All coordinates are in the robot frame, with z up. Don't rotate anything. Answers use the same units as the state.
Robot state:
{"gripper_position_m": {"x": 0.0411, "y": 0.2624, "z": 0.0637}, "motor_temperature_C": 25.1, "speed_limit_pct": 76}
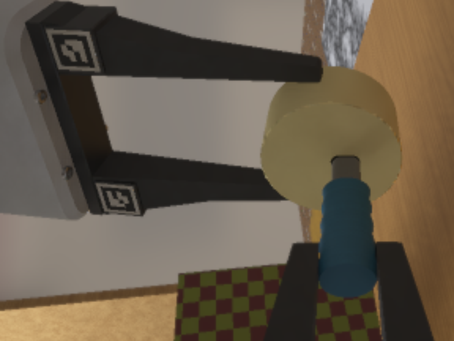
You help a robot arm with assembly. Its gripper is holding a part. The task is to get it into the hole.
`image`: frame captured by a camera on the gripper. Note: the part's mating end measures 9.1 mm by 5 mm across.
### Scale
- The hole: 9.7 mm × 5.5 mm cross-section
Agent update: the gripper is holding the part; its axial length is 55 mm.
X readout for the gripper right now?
0.0411 m
